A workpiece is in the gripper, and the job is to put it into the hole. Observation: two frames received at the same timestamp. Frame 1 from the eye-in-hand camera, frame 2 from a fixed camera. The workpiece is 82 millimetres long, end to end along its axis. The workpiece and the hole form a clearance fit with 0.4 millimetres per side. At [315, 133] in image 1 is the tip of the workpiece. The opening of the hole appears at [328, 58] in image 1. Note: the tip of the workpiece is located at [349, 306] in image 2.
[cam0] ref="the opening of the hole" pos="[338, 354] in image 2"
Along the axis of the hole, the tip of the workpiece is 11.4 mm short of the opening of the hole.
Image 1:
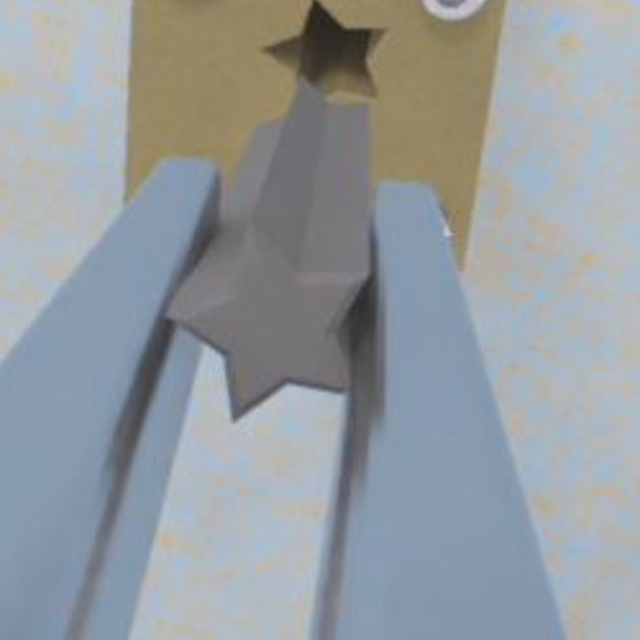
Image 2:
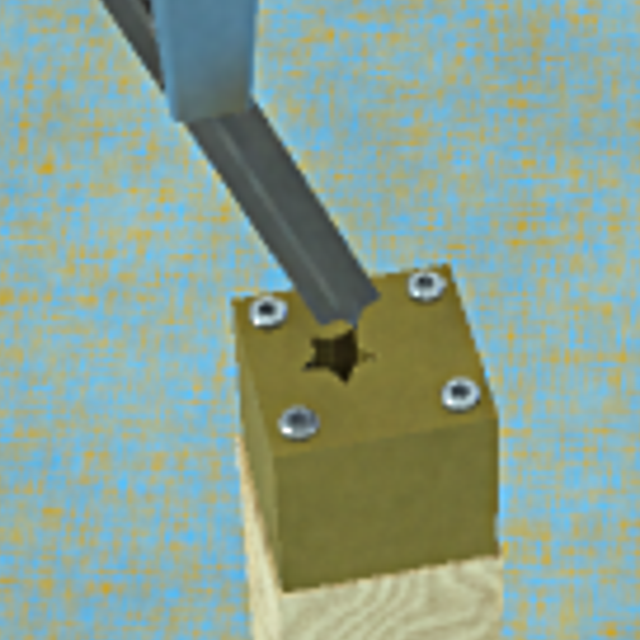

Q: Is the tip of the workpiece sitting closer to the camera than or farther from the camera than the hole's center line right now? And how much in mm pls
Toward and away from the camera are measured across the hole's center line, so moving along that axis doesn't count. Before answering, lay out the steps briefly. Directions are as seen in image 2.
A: Image 2: tip at [349, 306], hole at [338, 354]
Image 1: tip at [315, 133], hole at [328, 58]
Let g be the gap along the axis, d the offset away from image 2's camera, and s the offset to the right in image 2
s ≈ 2.3 mm
In image 2 it looks 8.0 mm out along the axis: 0.68 g + 0.74 d = 8.0
In image 1 it looks 0.2 mm across the axis (right is positive): 1.0 d - 0.09 s = 0.2
Solving: g = 11.3 mm, d = 0.4 mm
=> Farther, 0.4 mm
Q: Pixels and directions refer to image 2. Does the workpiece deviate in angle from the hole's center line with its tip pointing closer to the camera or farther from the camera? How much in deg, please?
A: Farther, 2 degrees
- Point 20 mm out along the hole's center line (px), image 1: [308, 156]
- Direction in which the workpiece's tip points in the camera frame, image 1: [0.02, -0.19, 0.98]
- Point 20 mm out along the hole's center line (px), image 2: [334, 272]
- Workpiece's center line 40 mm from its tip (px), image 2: [249, 153]
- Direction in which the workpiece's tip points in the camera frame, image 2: [0.35, 0.54, 0.77]
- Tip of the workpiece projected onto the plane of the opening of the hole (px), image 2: [351, 352]
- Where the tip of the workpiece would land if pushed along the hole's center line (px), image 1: [326, 79]
